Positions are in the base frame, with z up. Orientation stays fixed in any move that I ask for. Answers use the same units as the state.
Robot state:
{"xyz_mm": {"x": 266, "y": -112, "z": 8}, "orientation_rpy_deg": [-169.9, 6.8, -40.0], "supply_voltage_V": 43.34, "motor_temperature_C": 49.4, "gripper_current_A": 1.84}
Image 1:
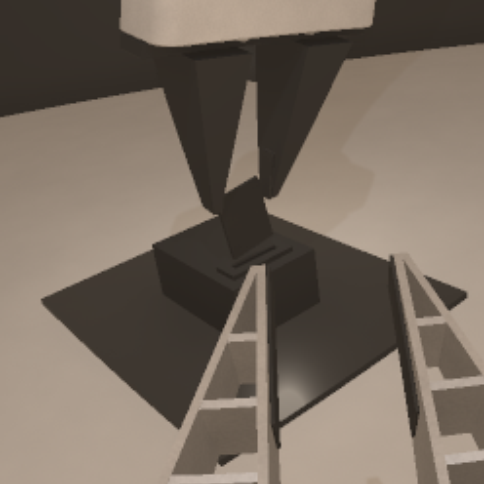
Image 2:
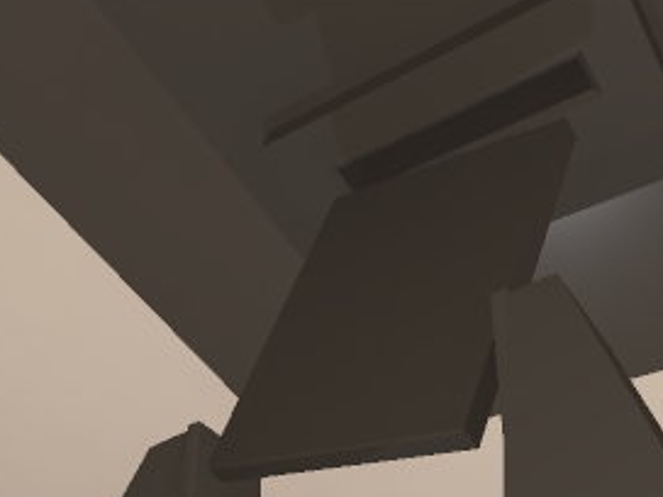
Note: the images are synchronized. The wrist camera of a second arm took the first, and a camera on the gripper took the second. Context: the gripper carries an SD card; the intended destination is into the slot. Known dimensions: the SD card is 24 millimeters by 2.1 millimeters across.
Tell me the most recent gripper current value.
1.84 A
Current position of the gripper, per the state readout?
{"x": 266, "y": -112, "z": 8}
